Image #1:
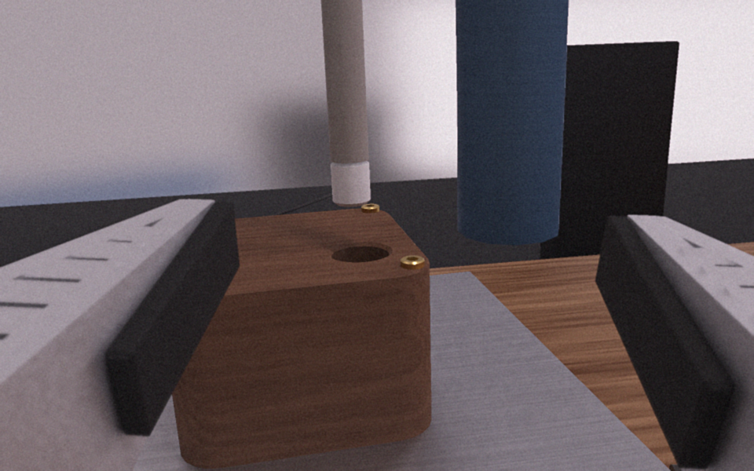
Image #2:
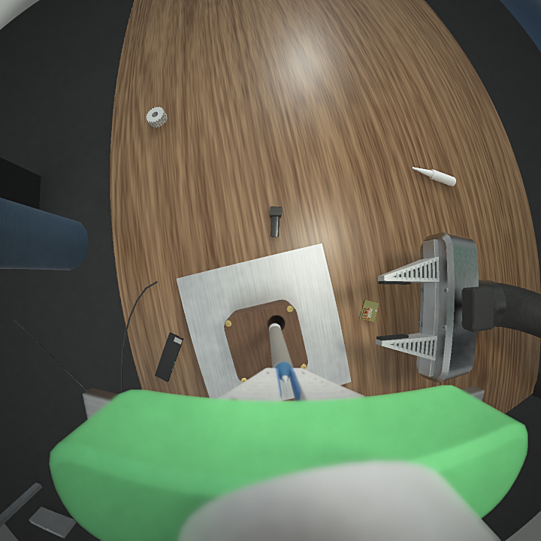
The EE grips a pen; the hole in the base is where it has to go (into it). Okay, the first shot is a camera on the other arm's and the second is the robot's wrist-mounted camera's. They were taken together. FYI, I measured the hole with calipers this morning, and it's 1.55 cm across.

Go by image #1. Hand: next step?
Move the pen 2.2 mm toward the camera. Then slide it straight in.
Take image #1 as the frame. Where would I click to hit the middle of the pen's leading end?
[351, 203]
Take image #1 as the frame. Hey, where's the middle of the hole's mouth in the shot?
[360, 251]
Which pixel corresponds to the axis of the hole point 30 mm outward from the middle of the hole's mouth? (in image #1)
[354, 140]
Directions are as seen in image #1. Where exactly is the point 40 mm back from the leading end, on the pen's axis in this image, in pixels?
[343, 46]
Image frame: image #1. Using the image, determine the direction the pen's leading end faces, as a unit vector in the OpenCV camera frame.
[0.04, 0.96, 0.29]
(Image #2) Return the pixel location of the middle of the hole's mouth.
[276, 324]
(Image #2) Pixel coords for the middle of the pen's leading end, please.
[274, 328]
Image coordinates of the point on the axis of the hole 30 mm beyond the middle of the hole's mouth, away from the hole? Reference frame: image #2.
[278, 330]
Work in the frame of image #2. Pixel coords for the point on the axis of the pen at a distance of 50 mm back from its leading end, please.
[277, 343]
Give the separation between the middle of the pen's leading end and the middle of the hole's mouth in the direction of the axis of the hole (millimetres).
13.0 mm
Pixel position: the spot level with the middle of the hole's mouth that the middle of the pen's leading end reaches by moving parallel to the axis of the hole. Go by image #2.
[274, 326]
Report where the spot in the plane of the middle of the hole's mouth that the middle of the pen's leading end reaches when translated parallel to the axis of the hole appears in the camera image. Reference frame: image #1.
[354, 249]
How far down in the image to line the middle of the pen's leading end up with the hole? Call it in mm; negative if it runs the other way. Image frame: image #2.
-1.8
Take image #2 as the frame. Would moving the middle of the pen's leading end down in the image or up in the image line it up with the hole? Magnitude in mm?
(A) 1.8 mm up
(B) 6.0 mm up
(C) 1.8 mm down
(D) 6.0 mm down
A
